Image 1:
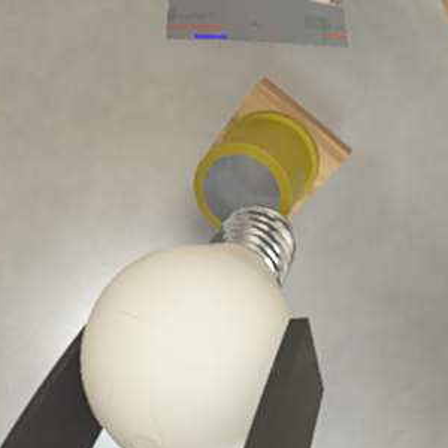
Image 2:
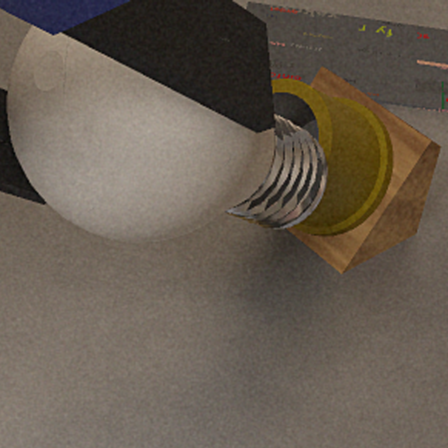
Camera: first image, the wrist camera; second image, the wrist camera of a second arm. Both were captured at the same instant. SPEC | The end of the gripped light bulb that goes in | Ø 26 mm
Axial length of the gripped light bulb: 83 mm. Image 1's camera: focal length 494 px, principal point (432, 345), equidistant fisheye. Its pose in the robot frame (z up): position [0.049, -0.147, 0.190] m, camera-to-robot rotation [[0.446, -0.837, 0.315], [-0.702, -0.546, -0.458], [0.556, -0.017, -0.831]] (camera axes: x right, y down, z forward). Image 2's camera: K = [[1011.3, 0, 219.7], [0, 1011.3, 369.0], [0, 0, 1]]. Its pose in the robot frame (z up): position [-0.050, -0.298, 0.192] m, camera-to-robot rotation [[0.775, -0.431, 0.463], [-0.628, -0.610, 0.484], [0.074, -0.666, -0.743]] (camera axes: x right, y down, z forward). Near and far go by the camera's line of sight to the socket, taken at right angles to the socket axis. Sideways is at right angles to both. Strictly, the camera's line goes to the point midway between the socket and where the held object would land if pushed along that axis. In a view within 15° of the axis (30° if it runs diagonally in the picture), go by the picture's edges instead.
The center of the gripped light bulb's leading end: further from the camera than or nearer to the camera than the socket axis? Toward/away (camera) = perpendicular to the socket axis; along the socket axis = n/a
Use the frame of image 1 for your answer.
further
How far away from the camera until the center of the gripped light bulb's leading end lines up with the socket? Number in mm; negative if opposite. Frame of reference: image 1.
-4
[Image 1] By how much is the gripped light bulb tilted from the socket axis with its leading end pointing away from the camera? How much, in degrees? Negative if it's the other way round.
+3
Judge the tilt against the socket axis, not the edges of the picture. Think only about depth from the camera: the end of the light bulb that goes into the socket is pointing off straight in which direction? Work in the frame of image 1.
Away from the camera
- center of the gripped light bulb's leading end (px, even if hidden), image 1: (260, 240)
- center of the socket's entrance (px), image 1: (240, 193)
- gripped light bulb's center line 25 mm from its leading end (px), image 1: (234, 282)
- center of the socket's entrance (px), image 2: (273, 144)
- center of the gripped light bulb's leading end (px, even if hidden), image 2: (284, 179)
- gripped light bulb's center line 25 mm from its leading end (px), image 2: (228, 153)
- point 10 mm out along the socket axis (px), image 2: (251, 136)
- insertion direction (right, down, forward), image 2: [0.58, 0.04, 0.81]
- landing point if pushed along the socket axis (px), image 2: (302, 186)
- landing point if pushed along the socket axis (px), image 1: (268, 227)
